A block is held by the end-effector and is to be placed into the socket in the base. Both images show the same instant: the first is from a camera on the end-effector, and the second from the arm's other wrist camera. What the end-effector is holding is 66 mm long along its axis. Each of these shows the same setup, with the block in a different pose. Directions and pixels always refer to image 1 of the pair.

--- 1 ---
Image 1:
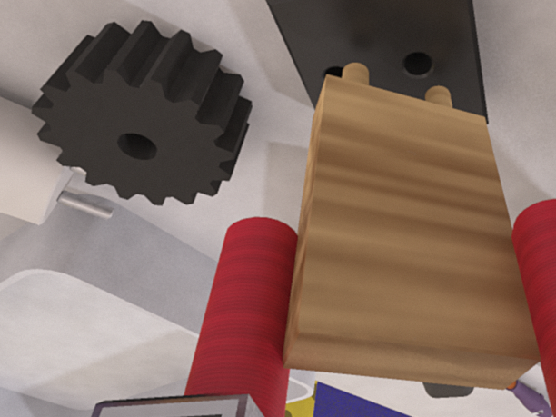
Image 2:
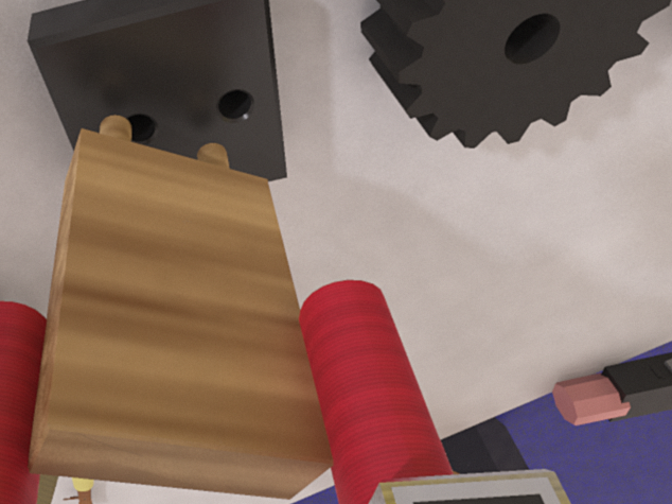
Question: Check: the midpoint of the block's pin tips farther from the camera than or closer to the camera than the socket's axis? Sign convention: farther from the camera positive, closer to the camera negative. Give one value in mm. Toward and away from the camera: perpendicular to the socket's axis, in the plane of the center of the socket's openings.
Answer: -1
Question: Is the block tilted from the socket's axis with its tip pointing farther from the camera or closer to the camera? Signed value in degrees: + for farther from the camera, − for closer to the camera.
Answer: 1
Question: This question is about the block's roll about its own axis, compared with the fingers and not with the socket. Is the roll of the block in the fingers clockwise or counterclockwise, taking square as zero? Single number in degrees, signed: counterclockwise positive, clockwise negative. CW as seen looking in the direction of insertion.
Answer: -23
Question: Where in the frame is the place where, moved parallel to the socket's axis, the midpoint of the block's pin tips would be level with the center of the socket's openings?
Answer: (398, 69)
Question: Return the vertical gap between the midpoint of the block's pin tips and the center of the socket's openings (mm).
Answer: 6 mm

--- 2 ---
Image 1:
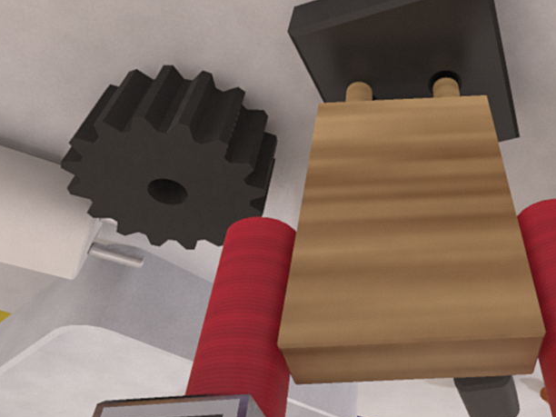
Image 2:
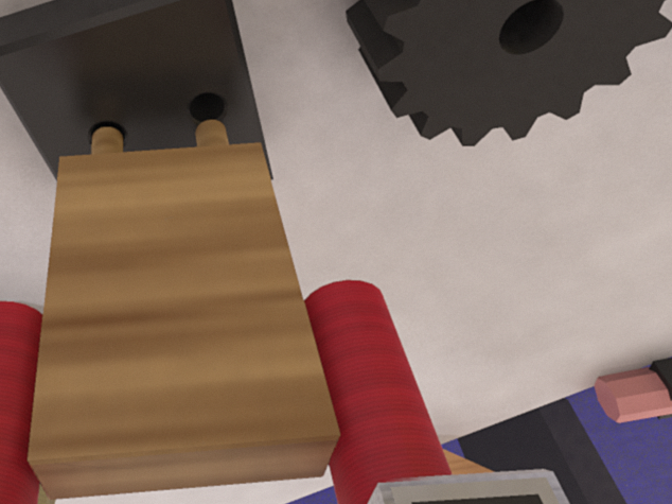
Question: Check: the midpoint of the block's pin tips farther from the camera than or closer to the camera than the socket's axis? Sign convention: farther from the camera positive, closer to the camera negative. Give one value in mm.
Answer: -2
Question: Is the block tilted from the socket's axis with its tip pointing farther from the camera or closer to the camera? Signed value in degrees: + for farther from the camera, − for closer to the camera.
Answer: 0
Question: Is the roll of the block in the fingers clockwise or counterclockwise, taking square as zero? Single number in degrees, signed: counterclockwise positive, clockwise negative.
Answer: 0
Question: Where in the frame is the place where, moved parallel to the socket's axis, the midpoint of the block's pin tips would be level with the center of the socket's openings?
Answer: (402, 87)
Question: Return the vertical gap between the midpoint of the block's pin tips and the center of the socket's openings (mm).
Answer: 1 mm

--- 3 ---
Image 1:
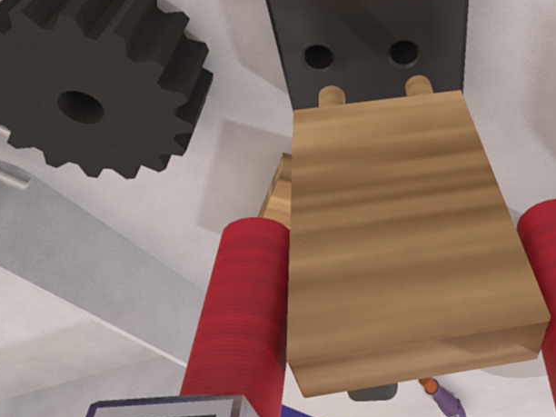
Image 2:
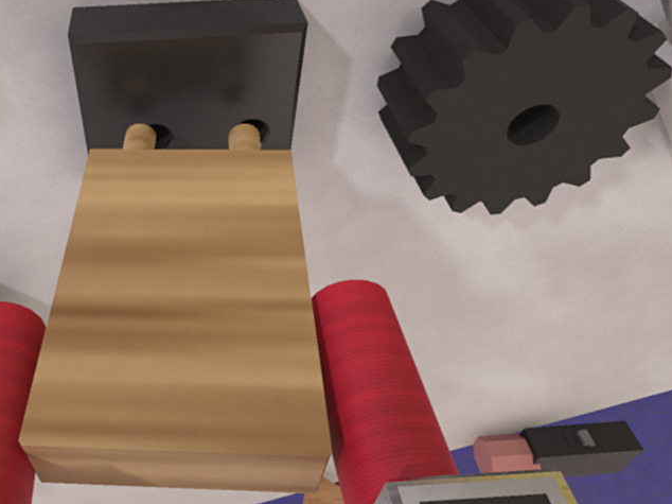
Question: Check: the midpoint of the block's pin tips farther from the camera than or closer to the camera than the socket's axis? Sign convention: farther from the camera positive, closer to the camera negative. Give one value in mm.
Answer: 5
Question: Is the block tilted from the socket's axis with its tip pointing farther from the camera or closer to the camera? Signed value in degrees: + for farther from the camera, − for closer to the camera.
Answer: 2
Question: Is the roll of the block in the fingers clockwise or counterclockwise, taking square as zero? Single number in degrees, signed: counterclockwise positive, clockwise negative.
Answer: 0
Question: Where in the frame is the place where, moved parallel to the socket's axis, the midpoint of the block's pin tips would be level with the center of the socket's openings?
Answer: (374, 74)
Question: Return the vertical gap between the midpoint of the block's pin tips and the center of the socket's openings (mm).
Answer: 6 mm
